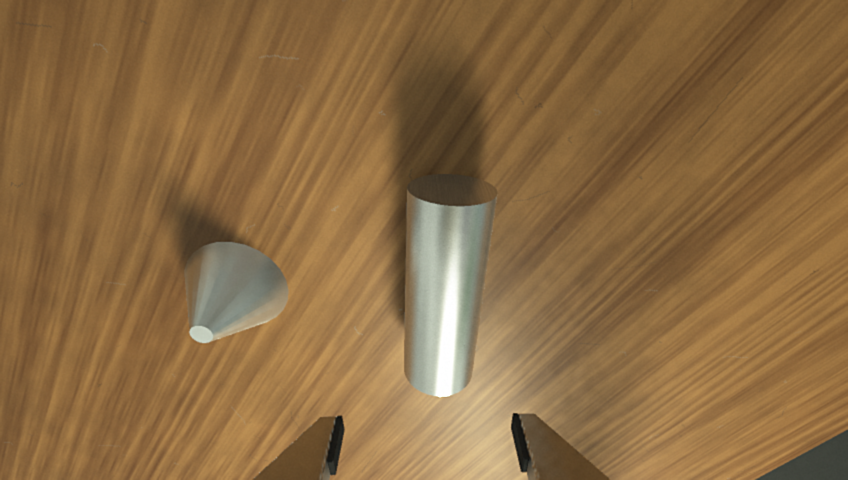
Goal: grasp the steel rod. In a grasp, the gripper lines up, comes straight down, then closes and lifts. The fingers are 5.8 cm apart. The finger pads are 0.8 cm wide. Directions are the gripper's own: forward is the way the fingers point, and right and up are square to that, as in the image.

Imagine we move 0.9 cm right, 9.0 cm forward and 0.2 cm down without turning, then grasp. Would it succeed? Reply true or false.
true

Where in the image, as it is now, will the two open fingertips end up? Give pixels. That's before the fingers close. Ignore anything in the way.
(390, 279) and (494, 278)

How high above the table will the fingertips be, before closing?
1.2 cm
